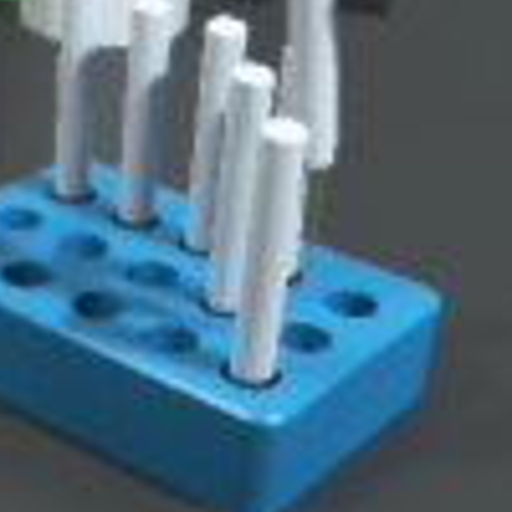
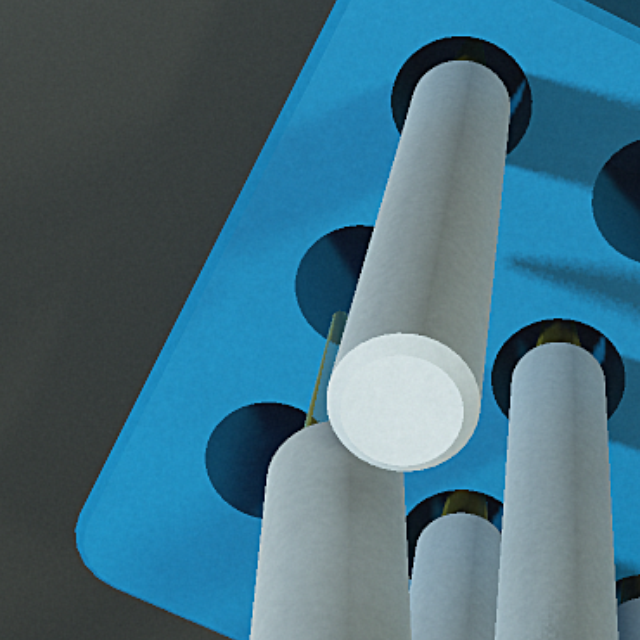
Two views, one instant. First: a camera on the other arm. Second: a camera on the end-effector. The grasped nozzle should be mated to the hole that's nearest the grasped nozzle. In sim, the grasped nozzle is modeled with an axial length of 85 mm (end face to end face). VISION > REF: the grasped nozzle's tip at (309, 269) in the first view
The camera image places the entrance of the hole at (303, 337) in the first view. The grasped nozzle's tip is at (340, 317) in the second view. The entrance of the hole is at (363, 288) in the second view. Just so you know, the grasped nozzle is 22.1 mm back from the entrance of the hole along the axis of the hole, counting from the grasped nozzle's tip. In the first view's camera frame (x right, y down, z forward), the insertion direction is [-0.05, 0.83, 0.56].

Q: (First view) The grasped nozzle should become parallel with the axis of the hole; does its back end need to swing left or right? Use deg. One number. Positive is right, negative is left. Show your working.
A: Tip at (309, 269)
50 mm back along its center line: (312, 51)
If it were straight, that would be at (342, 52)
The difference has a component of 30.5 px left
At about 4.89 px/mm, that's 30.5 / 4.89 = 6.2 mm
Its back end leans asin(6.2 / 50) = 7° that way, so its tip points right
Answer: +7
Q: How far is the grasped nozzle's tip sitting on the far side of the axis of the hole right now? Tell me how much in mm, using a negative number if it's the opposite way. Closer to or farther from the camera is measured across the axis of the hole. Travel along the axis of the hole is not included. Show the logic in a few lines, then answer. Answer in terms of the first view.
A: The first view: tip at (309, 269), hole at (303, 337)
The second view: tip at (340, 317), hole at (363, 288)
Let g be the gap along the axis, d the offset away from the first view's camera, and s the offset to the right in the first view
s ≈ -1.0 mm
In the first view it looks 15.4 mm out along the axis: 0.87 g + 0.49 d = 15.4
In the second view it looks 2.9 mm out along the axis: 0.44 g + 0.86 d + 0.25 s = 2.9
Solving: g = 22.0 mm, d = -7.6 mm
Answer: -7.6
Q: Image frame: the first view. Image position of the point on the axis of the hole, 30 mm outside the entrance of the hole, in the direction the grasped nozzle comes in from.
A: (320, 223)
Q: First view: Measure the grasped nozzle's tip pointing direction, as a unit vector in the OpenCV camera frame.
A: [0.07, 0.84, 0.54]
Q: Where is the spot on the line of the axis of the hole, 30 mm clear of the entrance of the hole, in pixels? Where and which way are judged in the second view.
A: (319, 444)
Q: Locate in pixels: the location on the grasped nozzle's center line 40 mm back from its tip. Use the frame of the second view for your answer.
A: (332, 601)
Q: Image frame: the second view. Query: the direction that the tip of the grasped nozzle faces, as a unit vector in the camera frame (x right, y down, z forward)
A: [-0.13, -0.26, 0.96]
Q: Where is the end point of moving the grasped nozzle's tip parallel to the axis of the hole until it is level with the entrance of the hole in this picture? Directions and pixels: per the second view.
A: (370, 217)
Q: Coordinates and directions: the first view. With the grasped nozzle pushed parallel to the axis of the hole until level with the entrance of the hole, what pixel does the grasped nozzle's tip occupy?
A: (296, 353)
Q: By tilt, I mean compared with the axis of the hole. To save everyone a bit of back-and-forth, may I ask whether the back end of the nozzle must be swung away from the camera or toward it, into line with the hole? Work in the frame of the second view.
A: Away
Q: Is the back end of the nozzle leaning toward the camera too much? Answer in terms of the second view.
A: Yes
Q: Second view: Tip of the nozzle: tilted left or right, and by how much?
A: Left by 7°
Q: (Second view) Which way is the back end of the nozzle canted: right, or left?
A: It's canted right.
